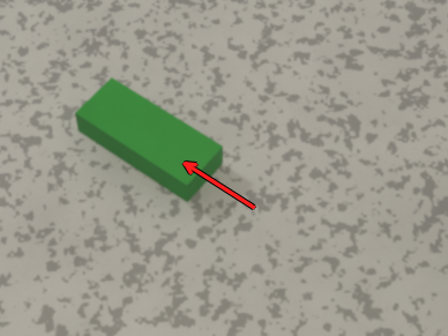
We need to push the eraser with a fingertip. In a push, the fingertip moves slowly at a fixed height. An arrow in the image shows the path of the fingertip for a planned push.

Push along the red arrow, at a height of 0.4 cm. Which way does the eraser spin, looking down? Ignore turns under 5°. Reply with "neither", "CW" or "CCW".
neither

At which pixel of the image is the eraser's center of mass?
(148, 138)

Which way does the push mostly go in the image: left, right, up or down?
left
